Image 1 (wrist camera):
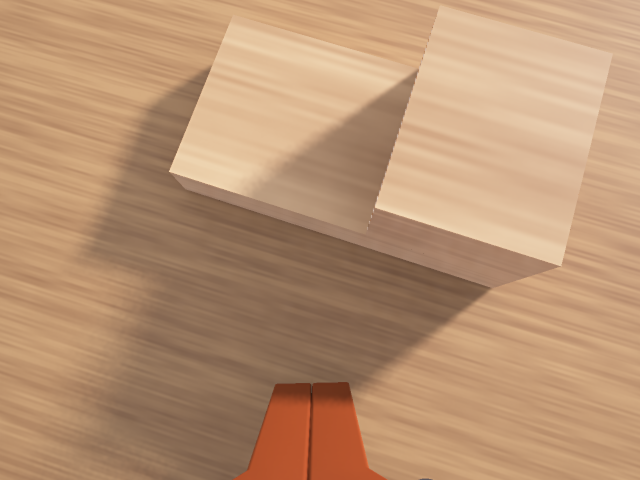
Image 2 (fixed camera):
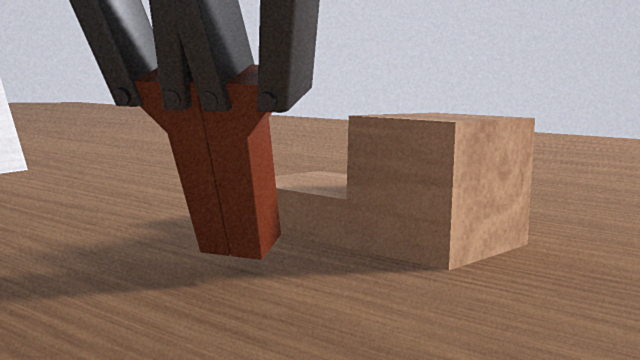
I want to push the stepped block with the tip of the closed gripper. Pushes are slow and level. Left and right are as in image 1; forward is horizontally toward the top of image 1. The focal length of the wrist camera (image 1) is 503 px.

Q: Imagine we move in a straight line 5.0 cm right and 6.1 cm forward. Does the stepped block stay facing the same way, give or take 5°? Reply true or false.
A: false
